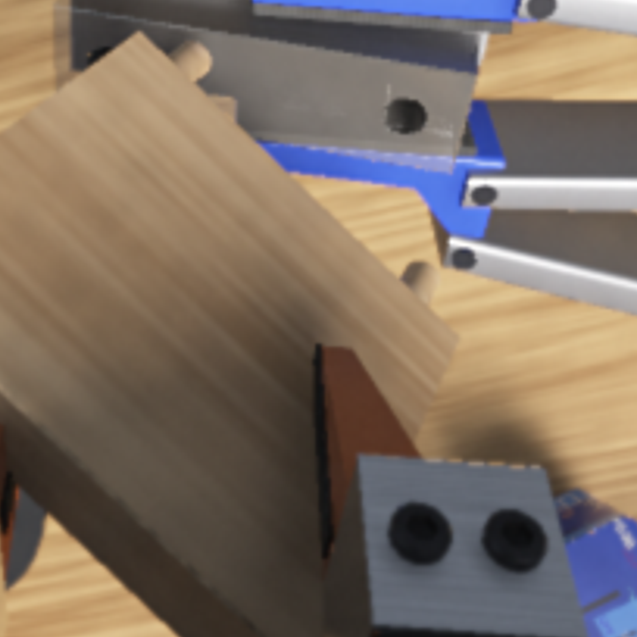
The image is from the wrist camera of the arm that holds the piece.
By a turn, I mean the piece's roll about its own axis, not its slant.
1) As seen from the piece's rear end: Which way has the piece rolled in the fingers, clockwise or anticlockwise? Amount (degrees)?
Clockwise, 31°

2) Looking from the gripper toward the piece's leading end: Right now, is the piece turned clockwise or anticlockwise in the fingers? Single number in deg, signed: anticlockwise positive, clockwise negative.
-31

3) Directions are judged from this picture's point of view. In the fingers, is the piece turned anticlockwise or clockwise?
Clockwise

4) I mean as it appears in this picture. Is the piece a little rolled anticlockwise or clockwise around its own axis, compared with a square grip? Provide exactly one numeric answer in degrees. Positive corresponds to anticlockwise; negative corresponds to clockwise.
-31
